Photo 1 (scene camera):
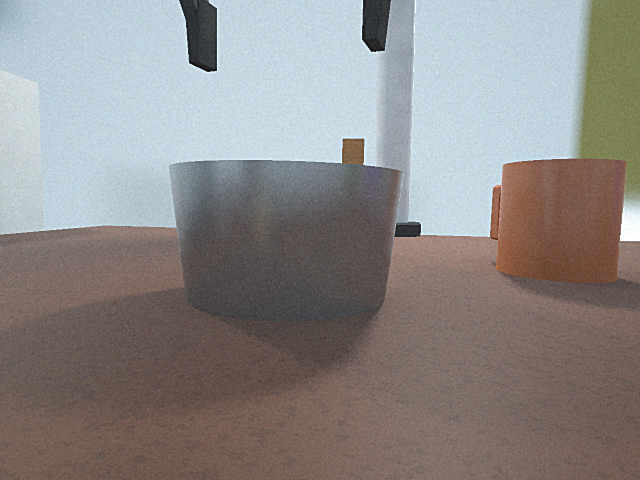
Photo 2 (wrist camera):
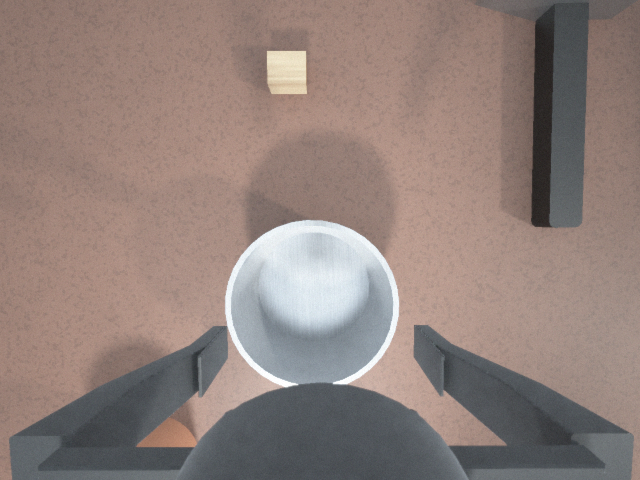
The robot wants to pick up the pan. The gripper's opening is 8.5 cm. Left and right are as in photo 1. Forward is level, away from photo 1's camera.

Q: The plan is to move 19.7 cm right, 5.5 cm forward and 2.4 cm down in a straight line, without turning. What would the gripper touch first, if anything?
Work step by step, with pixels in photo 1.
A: Path of the gripper's tip: (281, 57) to (605, 136)
Height above the table: 11.5 cm to 9.1 cm
Nothing is in the way.
Answer: Nothing
